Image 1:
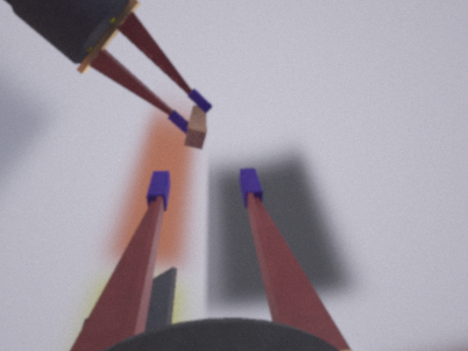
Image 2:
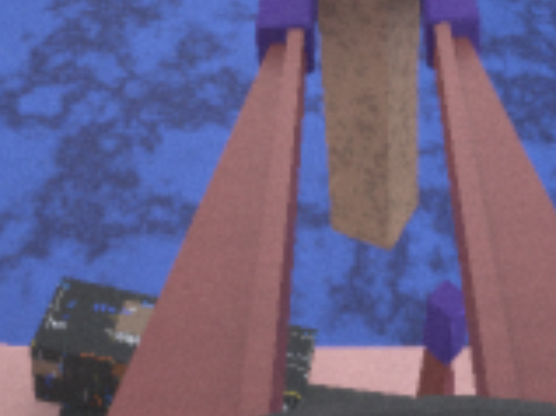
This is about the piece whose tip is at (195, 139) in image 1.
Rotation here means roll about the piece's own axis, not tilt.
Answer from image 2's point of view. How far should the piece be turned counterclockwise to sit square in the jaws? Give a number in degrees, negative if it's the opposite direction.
27.9
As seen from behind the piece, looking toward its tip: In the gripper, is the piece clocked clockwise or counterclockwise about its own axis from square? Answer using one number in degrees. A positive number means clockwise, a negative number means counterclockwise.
27.9
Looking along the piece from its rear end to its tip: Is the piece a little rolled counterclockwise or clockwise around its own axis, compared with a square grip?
Clockwise
